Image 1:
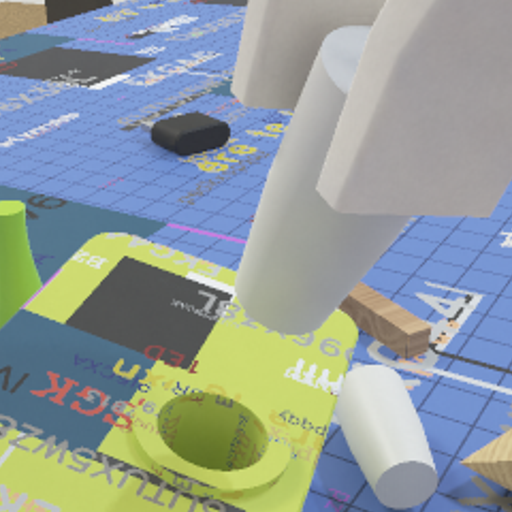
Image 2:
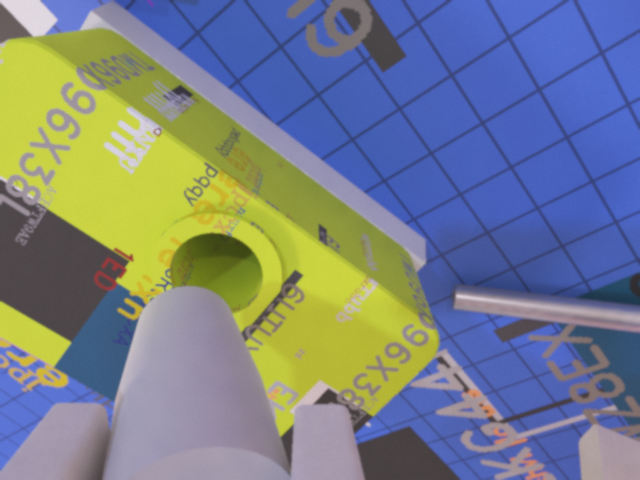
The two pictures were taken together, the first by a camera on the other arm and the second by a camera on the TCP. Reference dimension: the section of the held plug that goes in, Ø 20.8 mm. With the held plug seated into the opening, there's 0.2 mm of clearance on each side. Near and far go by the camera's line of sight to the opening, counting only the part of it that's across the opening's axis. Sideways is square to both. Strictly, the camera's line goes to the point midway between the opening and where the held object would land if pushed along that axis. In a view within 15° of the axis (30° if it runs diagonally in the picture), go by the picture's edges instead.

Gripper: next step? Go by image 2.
Swing the held plug's tail end 13.2 deg to the left and 5.8 deg further from the camera, pivoting on its tip. Move the held plug 1.8 mm to the right and 4.7 mm further from the camera. Then push it straight in.
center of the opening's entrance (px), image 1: (213, 429)
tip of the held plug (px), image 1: (281, 296)
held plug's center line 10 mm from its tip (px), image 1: (305, 253)
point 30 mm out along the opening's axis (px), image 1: (254, 295)
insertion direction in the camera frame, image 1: [-0.19, 0.75, 0.64]
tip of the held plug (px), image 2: (186, 327)
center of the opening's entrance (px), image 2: (216, 275)
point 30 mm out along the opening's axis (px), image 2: (188, 352)
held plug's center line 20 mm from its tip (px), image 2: (192, 401)
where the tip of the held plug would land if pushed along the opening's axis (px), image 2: (215, 255)
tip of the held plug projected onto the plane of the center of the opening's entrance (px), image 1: (237, 428)

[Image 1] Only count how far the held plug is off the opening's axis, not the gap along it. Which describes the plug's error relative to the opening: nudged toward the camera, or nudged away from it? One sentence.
It's nudged away from the camera.

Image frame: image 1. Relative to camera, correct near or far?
Near

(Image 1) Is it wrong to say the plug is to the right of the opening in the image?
No

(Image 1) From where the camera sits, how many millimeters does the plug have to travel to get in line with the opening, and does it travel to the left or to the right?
4.3 mm, to the left
